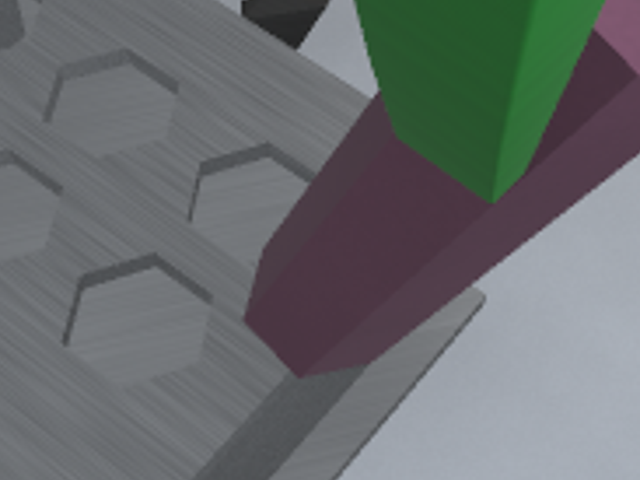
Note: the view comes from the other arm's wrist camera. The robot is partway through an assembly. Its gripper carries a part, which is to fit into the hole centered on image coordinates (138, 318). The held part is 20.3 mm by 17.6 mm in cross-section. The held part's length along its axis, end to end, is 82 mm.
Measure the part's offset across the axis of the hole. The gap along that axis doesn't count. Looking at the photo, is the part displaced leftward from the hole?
No
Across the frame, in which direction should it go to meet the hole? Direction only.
left
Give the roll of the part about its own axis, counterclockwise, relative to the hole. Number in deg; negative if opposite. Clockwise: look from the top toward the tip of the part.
-4
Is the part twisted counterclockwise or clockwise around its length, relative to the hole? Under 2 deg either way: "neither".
clockwise
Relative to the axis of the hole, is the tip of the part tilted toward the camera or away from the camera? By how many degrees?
away, 13 deg
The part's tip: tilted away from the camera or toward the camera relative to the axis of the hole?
away
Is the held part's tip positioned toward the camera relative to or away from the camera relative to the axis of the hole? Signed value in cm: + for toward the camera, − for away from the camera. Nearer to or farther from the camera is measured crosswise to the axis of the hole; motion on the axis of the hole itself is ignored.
0.4
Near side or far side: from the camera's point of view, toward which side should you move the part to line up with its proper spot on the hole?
Far side
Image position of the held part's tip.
(317, 305)
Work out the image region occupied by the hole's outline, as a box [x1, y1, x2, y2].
[63, 255, 211, 385]
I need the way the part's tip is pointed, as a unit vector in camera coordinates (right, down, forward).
[-0.30, 0.29, 0.91]
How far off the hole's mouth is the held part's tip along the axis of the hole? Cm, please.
0.8 cm
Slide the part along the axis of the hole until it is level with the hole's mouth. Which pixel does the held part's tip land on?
(314, 337)
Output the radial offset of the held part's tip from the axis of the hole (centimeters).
2.4 cm
